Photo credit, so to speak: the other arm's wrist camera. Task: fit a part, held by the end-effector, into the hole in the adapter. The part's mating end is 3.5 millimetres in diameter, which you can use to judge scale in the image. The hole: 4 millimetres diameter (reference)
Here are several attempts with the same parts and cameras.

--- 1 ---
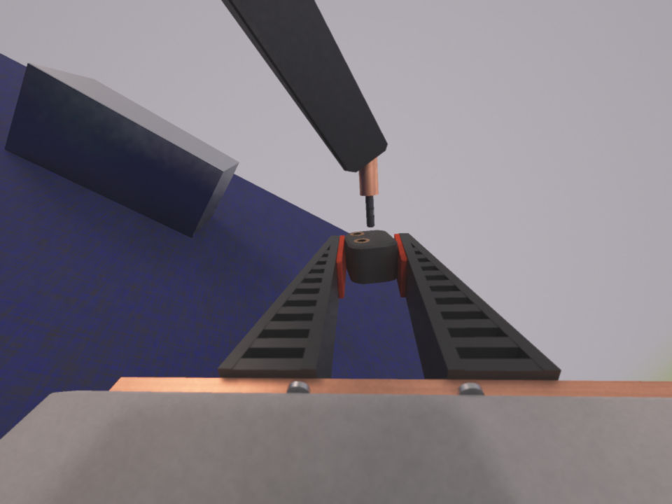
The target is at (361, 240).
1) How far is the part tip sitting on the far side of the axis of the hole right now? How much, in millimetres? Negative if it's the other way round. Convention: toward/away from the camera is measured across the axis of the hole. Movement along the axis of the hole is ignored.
+2
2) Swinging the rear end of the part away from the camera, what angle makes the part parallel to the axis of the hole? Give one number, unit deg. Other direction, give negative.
0
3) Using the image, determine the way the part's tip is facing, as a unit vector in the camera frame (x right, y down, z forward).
[0.08, 0.95, 0.29]
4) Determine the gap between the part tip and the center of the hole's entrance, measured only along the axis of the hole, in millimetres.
5

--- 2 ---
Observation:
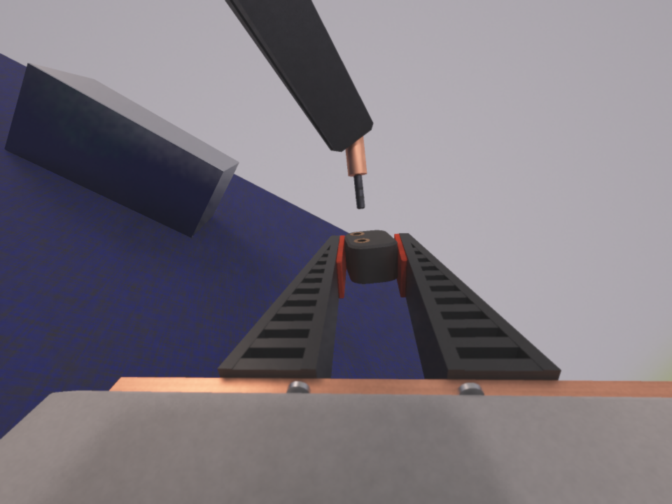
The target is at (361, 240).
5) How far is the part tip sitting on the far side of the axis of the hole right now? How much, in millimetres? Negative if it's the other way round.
-3
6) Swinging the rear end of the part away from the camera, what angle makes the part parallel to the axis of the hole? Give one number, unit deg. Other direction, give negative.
-11
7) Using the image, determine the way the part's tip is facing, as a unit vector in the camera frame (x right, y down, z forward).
[0.11, 0.99, 0.10]
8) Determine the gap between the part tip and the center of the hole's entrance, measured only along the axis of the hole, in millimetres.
14
